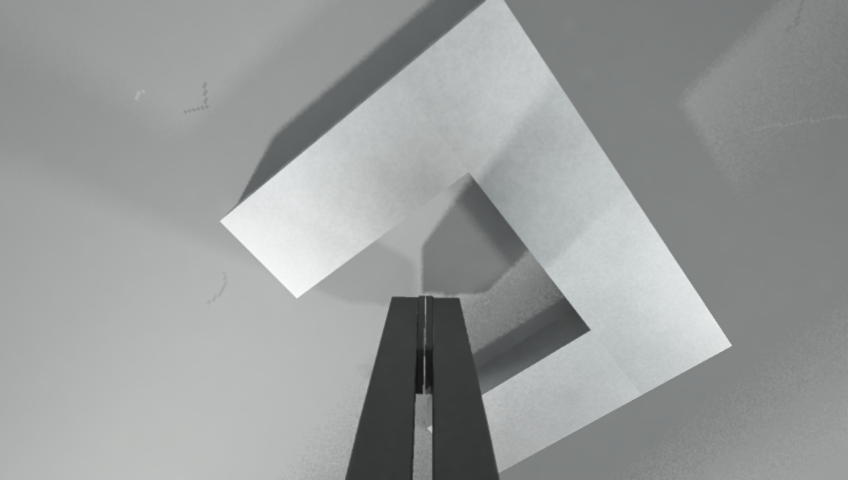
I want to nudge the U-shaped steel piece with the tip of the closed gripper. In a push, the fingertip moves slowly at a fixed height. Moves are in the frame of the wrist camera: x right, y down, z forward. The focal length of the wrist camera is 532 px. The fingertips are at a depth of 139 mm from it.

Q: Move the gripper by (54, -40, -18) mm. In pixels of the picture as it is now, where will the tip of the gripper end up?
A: (662, 150)

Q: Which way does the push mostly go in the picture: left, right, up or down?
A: right

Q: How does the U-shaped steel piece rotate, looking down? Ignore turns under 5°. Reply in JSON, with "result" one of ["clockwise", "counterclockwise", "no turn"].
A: {"result": "no turn"}

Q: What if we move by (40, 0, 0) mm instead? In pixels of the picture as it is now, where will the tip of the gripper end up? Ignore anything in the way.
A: (577, 316)
